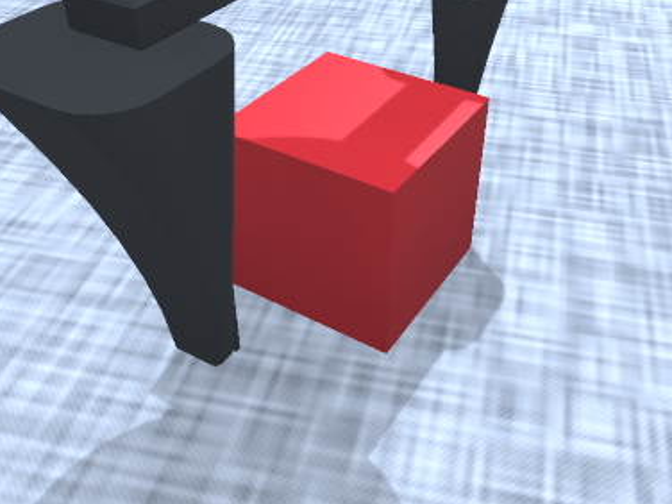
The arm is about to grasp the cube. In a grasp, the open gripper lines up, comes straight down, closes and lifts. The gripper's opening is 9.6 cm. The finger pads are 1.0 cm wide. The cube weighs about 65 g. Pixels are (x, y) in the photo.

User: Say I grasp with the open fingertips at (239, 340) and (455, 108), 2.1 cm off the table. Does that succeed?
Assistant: Yes.
